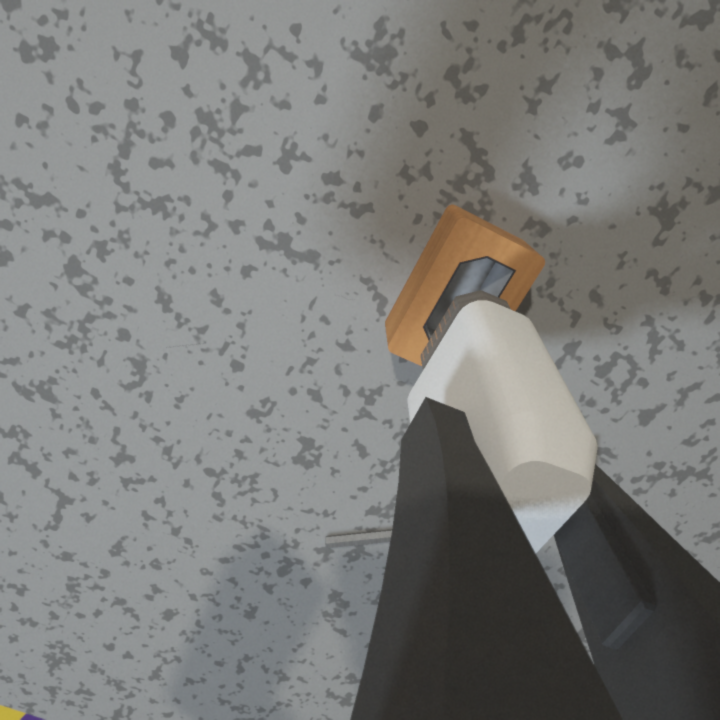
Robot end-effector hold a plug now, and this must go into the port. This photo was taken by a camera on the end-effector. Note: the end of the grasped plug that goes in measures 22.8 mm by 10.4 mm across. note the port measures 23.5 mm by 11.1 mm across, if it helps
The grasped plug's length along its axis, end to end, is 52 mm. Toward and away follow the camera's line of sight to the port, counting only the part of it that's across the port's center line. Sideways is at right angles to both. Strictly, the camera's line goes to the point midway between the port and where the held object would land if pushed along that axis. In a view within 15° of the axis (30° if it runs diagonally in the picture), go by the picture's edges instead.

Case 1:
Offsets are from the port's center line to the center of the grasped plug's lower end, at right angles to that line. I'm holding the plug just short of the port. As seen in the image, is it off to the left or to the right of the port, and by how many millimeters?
To the left, 4 mm

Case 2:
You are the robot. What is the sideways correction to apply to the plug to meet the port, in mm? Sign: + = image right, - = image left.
+4 mm

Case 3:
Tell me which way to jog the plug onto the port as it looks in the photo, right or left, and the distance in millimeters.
Right, 4 millimeters

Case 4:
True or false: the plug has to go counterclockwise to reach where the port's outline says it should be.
False.

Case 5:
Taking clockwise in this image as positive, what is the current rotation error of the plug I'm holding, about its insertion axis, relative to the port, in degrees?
-1.7°

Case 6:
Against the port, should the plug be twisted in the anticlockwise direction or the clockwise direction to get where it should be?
clockwise

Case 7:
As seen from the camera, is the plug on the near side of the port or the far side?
far

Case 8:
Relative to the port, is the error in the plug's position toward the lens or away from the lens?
Away from the lens

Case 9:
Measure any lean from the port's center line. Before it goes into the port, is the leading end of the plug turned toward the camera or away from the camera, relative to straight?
toward

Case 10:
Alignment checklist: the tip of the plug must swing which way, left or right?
left

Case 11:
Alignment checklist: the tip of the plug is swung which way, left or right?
right
